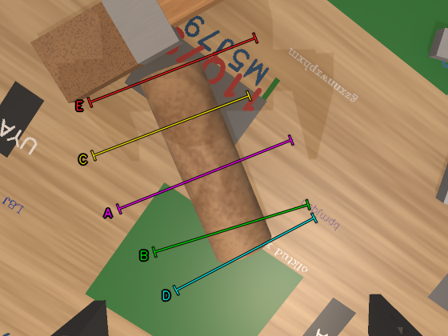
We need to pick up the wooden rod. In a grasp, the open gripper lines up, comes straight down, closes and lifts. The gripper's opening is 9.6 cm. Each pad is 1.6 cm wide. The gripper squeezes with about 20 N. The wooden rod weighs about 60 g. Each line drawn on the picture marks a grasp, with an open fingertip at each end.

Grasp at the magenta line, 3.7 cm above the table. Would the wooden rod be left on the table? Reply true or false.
true
